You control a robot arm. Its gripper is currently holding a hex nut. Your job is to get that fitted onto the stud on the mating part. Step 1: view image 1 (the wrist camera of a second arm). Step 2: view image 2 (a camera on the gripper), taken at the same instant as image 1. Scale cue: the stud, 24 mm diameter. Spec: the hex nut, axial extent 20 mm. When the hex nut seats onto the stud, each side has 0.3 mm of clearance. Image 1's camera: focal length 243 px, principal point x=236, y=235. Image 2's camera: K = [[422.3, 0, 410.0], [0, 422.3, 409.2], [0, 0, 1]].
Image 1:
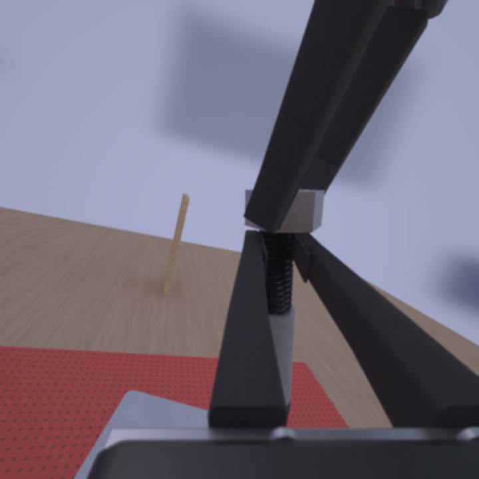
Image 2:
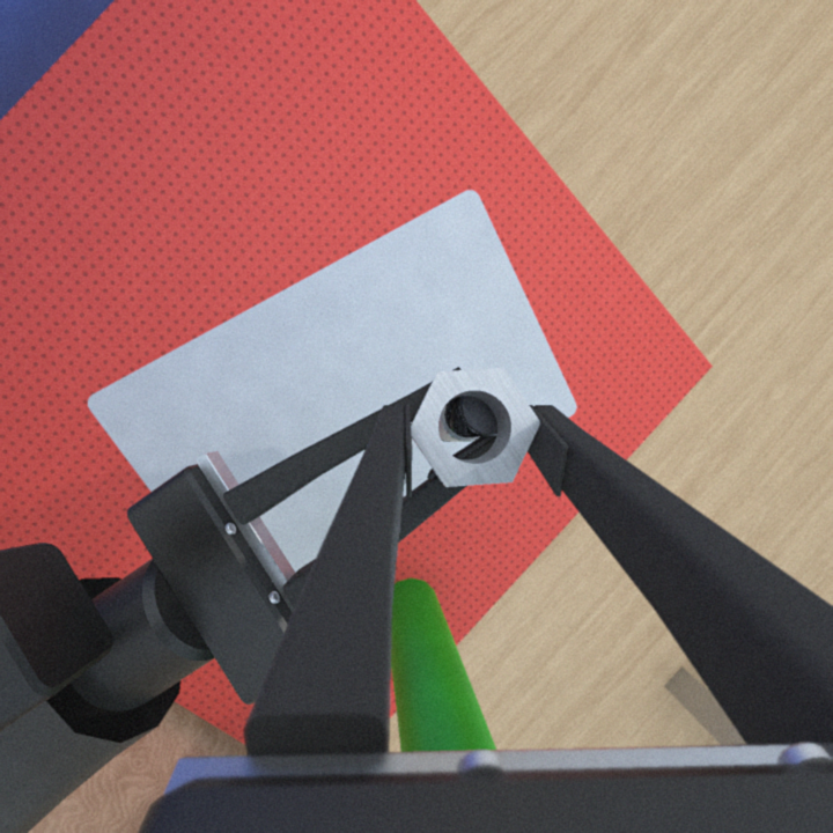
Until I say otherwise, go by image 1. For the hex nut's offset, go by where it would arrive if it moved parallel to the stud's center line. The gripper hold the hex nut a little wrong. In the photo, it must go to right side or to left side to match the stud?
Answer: Left side

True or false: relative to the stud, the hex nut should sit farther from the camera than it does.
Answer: True

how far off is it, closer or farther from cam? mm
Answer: closer, 12.3 mm

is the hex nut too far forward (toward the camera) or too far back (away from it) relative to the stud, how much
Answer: too far forward, 12.3 mm
